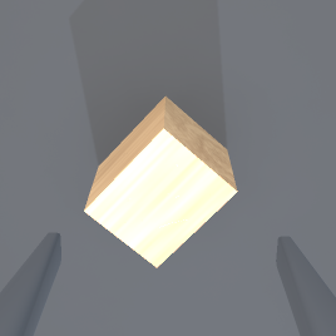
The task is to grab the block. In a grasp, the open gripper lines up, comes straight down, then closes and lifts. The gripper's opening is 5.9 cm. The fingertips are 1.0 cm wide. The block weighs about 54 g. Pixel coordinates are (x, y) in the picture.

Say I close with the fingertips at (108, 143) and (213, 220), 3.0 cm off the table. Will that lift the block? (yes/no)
yes
